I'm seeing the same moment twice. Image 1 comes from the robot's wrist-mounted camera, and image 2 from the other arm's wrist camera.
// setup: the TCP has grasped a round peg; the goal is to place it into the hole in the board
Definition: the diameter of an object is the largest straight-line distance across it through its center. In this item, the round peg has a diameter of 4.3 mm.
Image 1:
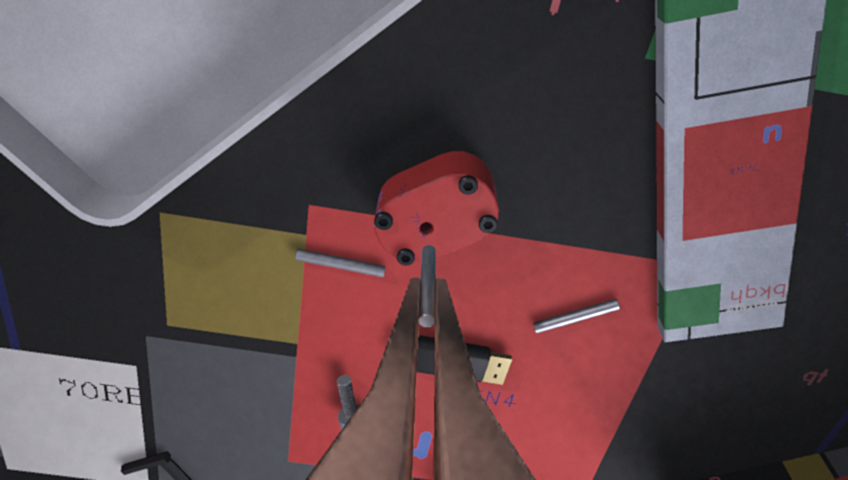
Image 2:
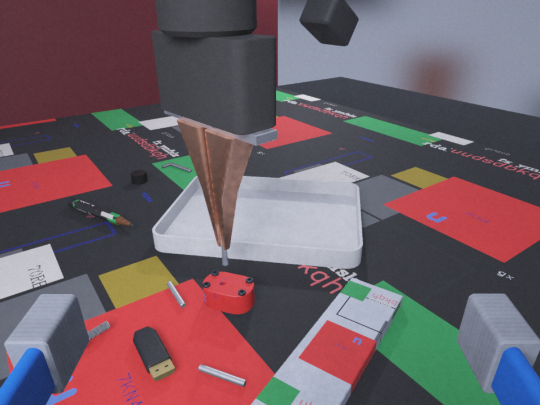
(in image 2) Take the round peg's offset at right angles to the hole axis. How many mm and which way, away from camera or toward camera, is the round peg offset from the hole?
0.8 mm away from the camera.
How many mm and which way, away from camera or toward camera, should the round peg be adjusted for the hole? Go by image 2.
0.8 mm toward the camera.
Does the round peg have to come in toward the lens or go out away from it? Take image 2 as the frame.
in
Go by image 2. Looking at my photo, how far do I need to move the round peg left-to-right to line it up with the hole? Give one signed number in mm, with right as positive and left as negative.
-2.9 mm
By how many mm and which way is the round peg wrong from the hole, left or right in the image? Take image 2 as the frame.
2.9 mm right
